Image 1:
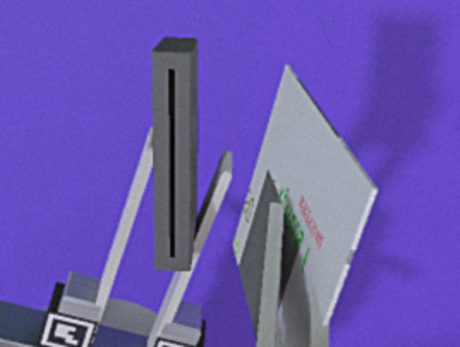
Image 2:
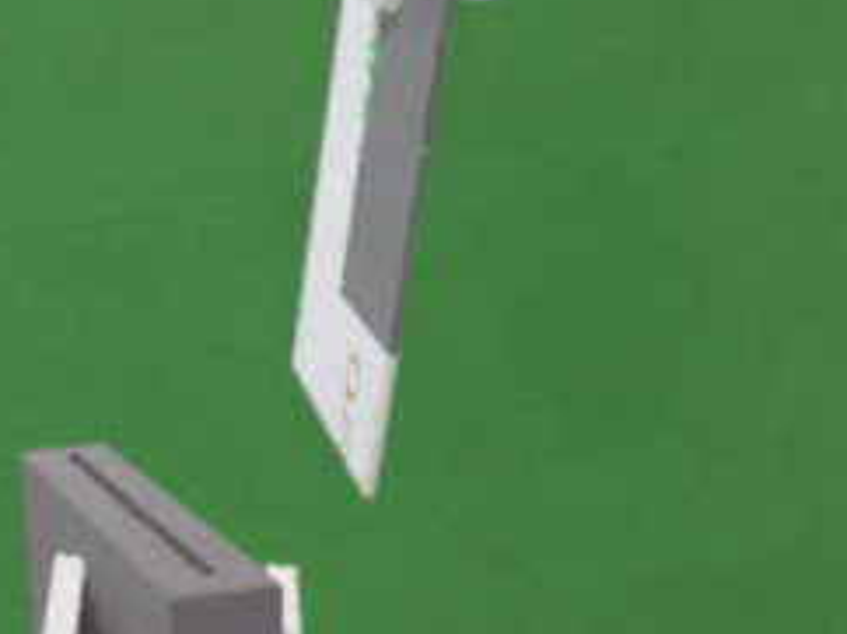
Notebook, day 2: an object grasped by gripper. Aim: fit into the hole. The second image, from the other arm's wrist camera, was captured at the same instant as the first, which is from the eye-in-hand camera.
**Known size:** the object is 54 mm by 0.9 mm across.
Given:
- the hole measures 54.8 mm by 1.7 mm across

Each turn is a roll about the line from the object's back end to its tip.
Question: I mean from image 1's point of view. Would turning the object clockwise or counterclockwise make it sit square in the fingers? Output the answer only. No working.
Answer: Counterclockwise

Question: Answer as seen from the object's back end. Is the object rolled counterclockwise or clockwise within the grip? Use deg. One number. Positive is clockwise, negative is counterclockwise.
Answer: 14

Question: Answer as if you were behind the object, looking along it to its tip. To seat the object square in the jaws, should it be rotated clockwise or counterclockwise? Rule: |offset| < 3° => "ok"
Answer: Counterclockwise

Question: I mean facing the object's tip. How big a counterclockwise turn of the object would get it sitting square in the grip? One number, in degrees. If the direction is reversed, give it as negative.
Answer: -14
